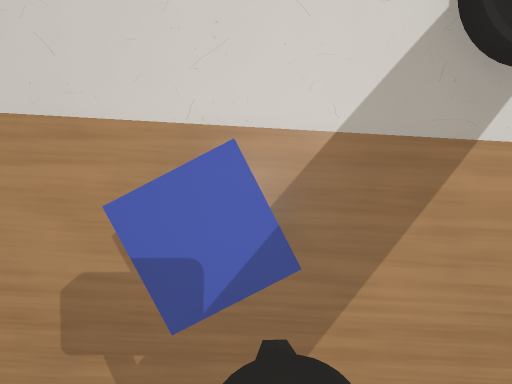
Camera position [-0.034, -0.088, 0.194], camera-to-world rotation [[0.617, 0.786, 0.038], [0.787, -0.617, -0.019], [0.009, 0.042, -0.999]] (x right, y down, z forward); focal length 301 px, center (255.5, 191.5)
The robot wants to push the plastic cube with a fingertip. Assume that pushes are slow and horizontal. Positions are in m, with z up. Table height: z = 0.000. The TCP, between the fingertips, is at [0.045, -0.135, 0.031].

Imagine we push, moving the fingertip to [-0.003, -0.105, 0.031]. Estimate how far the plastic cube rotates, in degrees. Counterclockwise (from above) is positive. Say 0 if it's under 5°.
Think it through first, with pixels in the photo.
The push goes from [274, 343] to [264, 242].
In the photo, it goes mostly up.
The center of mass is at [212, 226].
The push's line passes right of the center of mass.
Pushing up, right of the center of mass, turns it counterclockwise.
Answer: 16

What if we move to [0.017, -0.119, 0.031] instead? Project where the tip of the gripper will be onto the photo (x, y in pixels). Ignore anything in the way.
[267, 285]
